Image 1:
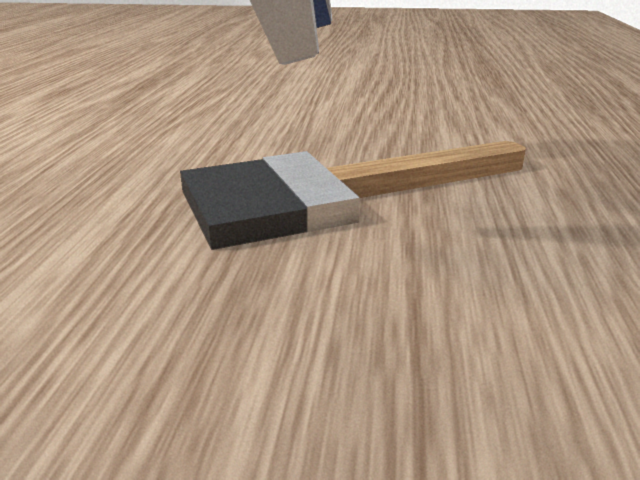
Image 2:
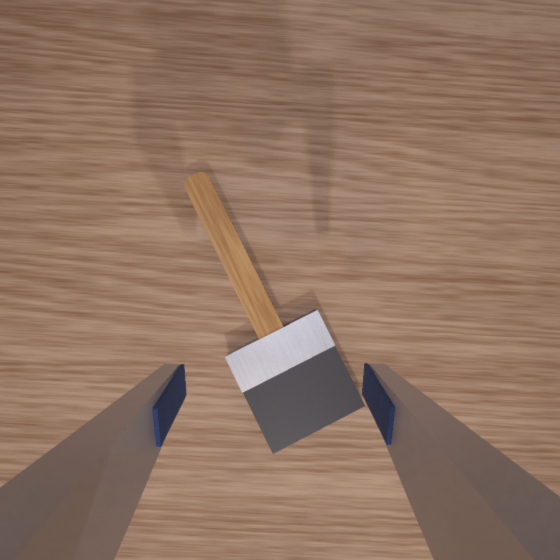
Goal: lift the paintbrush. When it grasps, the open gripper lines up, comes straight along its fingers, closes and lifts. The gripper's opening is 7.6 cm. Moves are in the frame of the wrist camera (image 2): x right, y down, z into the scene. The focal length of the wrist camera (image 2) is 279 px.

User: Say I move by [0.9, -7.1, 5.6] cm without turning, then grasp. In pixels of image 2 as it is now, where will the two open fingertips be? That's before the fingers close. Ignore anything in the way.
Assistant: [229, 234] and [350, 235]

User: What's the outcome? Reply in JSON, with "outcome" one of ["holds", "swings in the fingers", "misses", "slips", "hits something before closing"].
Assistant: {"outcome": "misses"}

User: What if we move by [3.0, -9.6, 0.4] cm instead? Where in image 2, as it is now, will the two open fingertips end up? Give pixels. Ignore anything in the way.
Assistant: [256, 159] and [426, 161]
